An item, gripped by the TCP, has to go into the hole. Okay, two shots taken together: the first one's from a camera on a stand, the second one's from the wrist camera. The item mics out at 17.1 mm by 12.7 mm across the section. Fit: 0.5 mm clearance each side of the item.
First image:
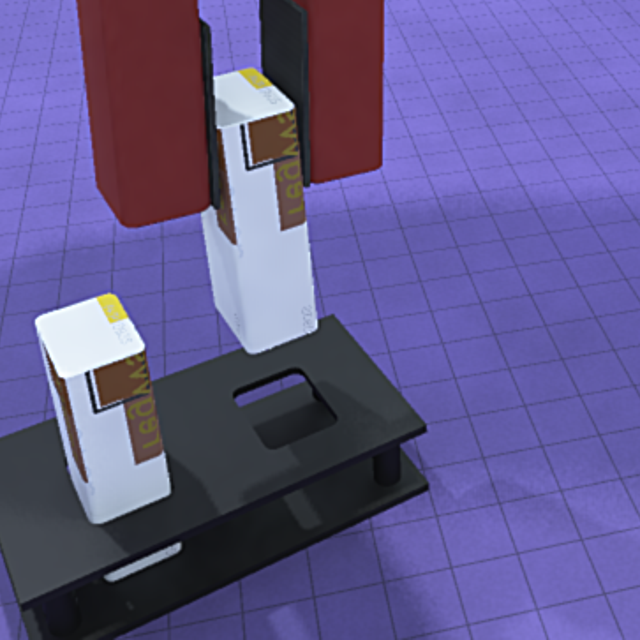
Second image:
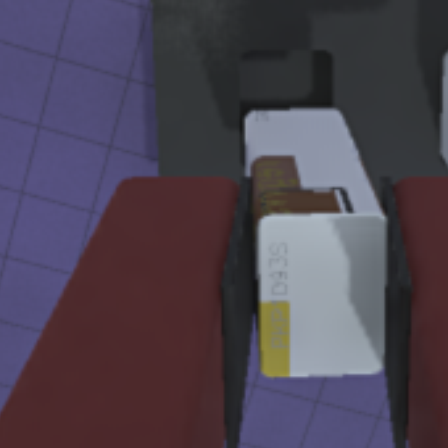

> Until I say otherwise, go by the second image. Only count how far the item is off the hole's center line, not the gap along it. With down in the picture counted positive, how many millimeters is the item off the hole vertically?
4.0 mm
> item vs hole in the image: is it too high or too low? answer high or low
low
